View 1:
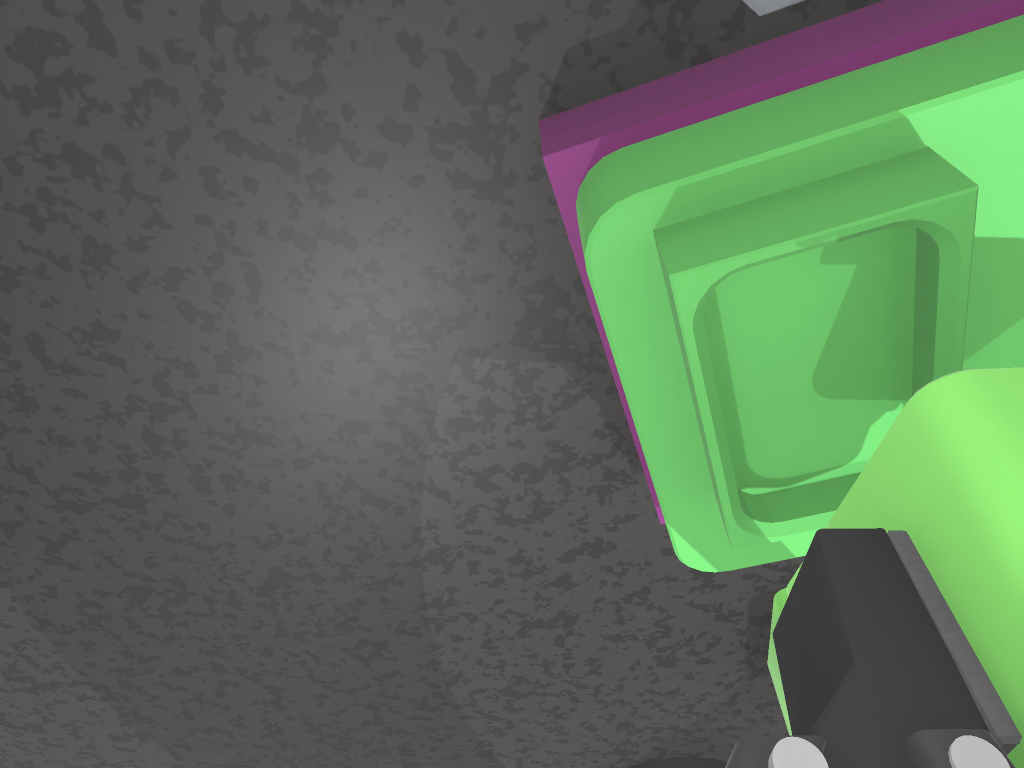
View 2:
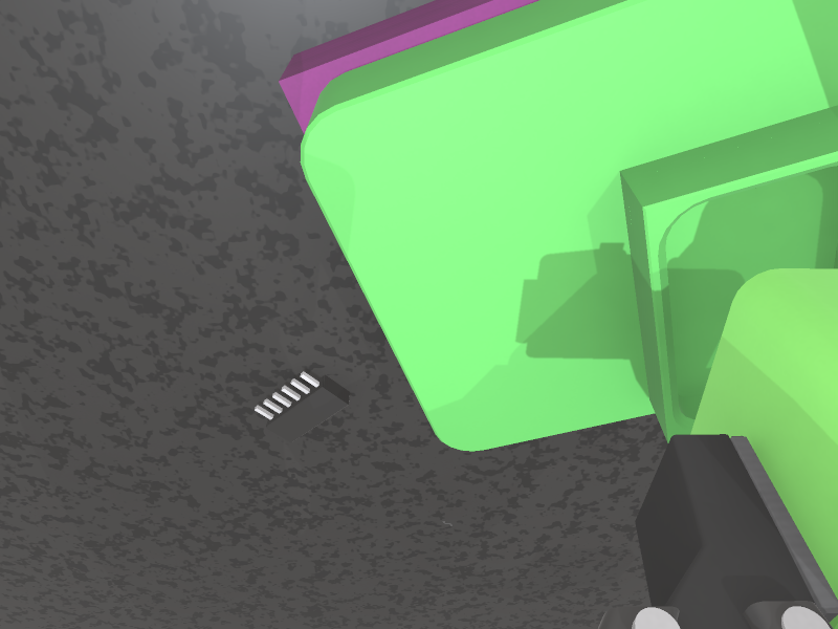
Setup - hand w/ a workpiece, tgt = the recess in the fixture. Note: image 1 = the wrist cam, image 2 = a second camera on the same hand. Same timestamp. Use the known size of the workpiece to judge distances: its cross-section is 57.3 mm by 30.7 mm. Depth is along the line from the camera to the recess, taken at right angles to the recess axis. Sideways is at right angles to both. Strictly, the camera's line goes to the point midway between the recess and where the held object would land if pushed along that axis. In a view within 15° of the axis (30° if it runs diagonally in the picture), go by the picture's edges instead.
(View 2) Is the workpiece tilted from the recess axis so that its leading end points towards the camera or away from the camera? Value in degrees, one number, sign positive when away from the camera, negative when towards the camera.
8.3

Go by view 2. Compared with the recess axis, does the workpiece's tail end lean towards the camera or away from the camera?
towards

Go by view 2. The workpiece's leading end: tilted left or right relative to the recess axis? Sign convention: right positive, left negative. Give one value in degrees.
-3.9

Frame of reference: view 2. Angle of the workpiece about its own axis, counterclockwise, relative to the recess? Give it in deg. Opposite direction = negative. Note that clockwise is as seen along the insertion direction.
-18.7

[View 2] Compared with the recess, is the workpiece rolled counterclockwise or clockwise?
clockwise

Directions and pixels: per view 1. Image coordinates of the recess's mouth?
(830, 407)

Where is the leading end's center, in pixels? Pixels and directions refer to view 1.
(941, 502)

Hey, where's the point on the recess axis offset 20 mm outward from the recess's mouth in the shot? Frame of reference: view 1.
(879, 497)

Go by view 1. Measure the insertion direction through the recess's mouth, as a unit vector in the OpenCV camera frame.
[-0.01, -0.63, 0.77]

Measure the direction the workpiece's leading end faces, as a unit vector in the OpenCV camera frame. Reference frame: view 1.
[-0.05, -0.74, 0.67]

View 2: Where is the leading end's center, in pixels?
(785, 418)

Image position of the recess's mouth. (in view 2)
(765, 321)

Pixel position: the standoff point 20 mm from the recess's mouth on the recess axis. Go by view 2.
(820, 395)

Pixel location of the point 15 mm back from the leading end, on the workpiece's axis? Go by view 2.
(836, 484)

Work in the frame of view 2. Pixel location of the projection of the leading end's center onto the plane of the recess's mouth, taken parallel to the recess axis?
(728, 330)

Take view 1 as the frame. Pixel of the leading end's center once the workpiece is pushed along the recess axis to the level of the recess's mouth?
(874, 397)
